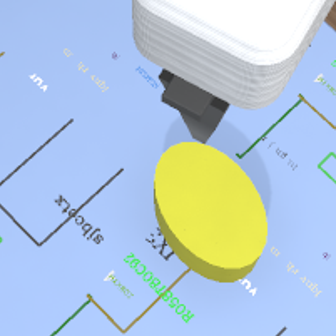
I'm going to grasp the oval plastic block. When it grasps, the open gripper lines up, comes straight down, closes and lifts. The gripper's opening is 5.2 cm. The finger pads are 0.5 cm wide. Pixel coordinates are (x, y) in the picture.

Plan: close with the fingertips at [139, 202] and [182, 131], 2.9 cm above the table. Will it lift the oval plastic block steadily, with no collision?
No
